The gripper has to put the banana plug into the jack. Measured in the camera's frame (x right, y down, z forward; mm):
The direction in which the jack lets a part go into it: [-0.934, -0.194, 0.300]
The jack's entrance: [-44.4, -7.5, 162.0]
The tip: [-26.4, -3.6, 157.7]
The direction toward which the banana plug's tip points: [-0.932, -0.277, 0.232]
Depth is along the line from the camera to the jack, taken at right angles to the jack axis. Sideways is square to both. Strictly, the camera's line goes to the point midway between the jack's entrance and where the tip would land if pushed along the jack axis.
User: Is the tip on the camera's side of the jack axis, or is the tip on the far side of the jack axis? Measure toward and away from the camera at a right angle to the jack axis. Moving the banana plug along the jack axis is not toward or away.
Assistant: Far side

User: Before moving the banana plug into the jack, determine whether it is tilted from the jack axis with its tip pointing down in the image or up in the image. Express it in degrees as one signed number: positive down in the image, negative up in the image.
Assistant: -4.6

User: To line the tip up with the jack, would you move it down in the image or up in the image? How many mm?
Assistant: Up, 0.1 mm

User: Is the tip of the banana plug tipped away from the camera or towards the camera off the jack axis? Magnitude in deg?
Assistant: Towards, 4.0 degrees
